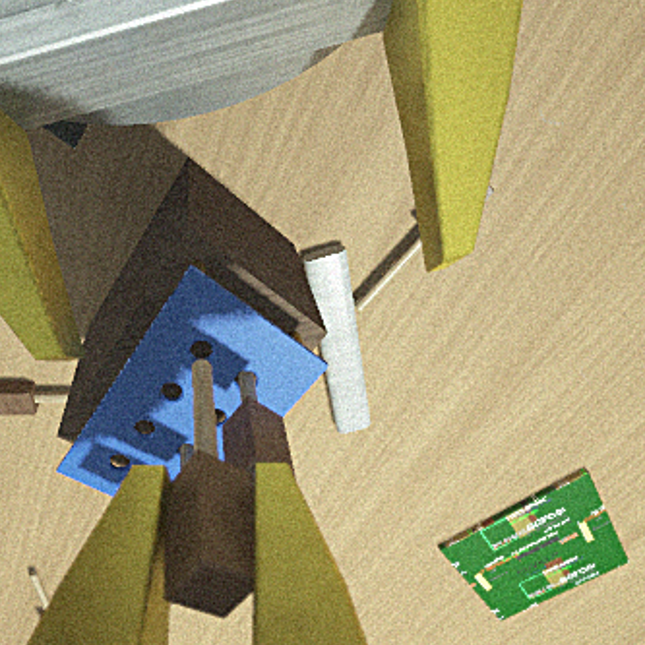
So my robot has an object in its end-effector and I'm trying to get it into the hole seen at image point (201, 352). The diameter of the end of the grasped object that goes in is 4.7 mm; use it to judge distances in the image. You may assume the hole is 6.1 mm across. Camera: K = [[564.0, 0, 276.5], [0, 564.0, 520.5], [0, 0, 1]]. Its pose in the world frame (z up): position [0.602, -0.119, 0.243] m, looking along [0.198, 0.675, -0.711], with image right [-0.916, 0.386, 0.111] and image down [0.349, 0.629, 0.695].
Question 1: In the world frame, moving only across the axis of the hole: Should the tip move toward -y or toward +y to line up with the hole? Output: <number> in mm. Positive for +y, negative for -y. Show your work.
Move to the right ≈ 0.0 mm, along [-0.89, 0.45, 0.00]
Move further from the camera ≈ 7.6 mm, along [0.45, 0.89, 0.00]
y: 0.0 × 0.45 + 7.6 × 0.89 = 6.8 mm
So: 6.8
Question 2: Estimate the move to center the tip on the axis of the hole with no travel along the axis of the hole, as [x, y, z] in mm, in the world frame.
[3.4, 6.8, 0.0]
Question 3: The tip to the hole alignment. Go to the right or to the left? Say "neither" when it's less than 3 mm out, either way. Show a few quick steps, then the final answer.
Tip at (201, 367), hole at (201, 352)
Gap along the axis ≈ 21.8 mm
Pushed straight in, it lands at (200, 325)
Its miss has a component of 0.1 px to the left
Scale that way ≈ 3.77 px/mm
Offset = 0.1 / 3.77 = 0.0 mm
So: neither
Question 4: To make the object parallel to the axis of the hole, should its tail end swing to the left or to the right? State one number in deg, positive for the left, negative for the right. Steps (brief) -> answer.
Tip at (201, 367)
50 mm back along its center line: (210, 519)
If it were straight, that would be at (206, 512)
The difference has a component of 3.5 px to the right
At about 5.8 px/mm, that's 3.5 / 5.8 = 0.6 mm
Its tail end leans asin(0.6 / 50) = 1° that way, so its tip points to the left
So: 1
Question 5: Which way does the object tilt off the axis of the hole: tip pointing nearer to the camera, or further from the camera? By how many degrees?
nearer, 2°
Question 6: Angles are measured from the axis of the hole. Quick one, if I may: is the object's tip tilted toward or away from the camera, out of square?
Toward
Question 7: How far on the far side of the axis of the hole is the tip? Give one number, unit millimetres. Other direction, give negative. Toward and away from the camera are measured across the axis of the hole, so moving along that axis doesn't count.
-7.6
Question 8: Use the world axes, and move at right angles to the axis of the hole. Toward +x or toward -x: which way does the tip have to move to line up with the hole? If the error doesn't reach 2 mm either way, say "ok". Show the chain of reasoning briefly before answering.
Move to the right ≈ 0.0 mm, along [-0.89, 0.45, 0.00]
Move further from the camera ≈ 7.6 mm, along [0.45, 0.89, 0.00]
x: 0.0 × -0.89 + 7.6 × 0.45 = 3.4 mm
So: +x
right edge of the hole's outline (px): (212, 352)
